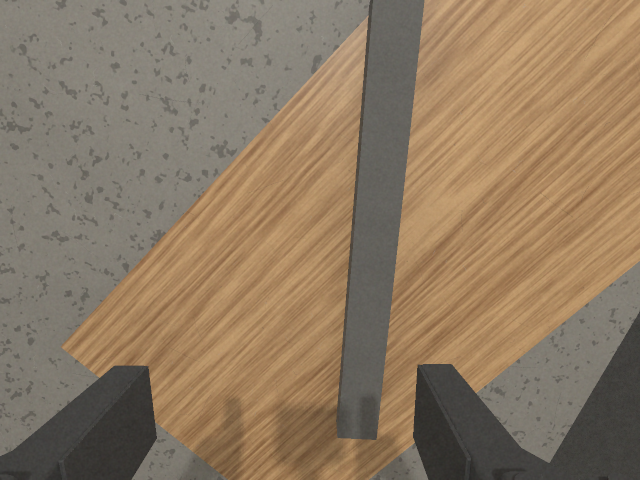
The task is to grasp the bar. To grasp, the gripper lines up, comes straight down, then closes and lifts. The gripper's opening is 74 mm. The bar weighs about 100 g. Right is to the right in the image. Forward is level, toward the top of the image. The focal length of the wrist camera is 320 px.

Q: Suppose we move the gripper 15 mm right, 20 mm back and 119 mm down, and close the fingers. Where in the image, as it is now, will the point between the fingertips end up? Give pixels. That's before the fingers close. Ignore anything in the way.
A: [327, 303]

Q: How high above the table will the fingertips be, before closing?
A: 5 mm

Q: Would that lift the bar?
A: No

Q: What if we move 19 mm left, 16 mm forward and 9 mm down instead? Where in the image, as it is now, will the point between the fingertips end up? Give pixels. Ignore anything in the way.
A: [223, 333]

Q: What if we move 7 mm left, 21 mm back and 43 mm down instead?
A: [278, 377]

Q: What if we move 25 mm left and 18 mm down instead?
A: [215, 365]

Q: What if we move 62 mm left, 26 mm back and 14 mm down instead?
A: [108, 440]
